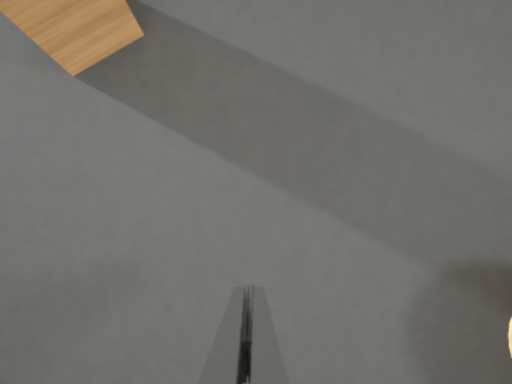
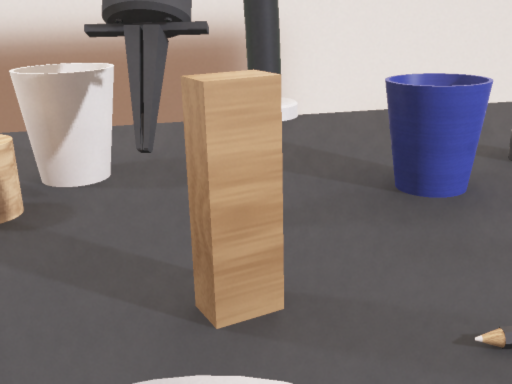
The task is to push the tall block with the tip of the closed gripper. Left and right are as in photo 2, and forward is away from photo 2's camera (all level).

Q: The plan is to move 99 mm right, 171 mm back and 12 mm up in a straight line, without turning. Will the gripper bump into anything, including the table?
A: Yes
